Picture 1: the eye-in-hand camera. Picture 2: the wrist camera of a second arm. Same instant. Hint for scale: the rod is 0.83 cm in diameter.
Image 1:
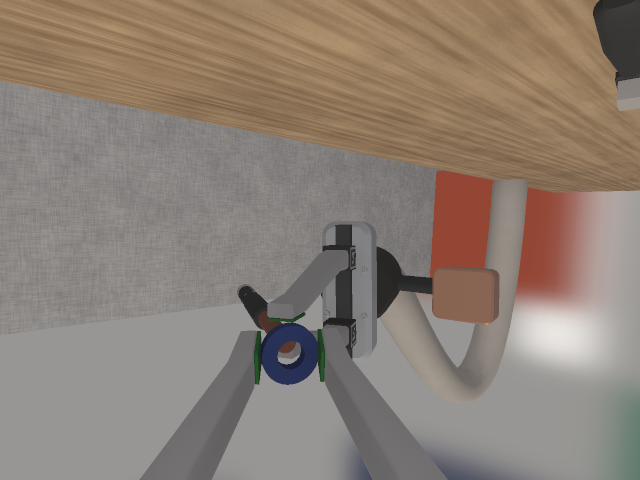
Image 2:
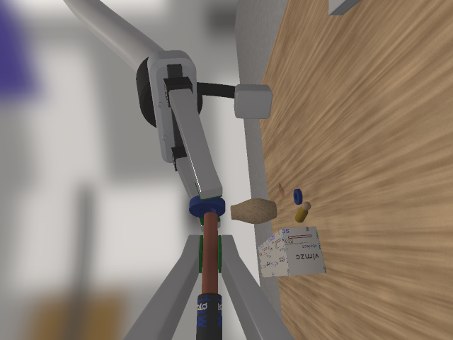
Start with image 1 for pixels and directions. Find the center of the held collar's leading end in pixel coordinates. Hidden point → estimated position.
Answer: [288, 350]
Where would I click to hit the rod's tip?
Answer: [286, 343]
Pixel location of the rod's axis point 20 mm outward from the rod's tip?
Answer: [299, 360]
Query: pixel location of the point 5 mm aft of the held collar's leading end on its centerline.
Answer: [291, 354]
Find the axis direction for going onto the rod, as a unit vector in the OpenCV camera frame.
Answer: [-0.30, -0.01, 0.95]
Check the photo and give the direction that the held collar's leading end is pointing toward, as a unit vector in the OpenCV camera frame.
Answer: [-0.30, -0.01, 0.95]
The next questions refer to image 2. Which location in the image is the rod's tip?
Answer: [210, 214]
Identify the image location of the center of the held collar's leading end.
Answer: [207, 211]
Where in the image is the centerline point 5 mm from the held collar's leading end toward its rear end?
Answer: [207, 203]
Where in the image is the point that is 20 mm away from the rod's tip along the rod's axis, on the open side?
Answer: [211, 186]
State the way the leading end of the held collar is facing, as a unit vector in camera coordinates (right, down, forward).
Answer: [0.01, 0.82, -0.58]
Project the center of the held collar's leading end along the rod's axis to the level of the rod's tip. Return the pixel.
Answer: [207, 214]
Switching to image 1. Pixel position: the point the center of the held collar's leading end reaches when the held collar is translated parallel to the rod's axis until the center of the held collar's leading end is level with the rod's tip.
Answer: [286, 349]
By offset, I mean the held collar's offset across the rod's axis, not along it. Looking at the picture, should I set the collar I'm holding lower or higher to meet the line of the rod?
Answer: higher
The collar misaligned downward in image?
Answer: Yes
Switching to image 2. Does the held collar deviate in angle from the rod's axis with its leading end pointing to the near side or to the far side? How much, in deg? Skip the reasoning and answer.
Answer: 0.0°
